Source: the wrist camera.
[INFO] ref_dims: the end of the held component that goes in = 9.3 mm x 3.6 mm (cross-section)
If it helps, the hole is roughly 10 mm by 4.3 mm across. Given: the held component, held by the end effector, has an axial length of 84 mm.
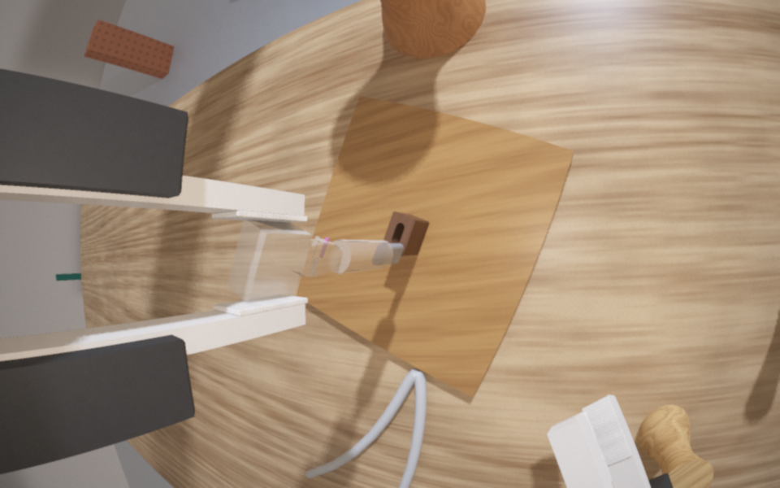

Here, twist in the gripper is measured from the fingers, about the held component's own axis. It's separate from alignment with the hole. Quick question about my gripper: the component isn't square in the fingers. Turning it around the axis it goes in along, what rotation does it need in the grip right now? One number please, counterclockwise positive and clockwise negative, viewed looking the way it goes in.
24°

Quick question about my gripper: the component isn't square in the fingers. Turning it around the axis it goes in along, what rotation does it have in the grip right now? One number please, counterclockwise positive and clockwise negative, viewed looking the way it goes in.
-24°

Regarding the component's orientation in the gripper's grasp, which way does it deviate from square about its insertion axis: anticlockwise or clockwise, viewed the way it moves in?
Clockwise

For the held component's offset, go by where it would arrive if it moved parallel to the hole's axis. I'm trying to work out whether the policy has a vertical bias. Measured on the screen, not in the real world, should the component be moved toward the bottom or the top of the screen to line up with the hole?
Top

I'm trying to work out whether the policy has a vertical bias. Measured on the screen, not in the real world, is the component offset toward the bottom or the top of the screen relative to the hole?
Bottom
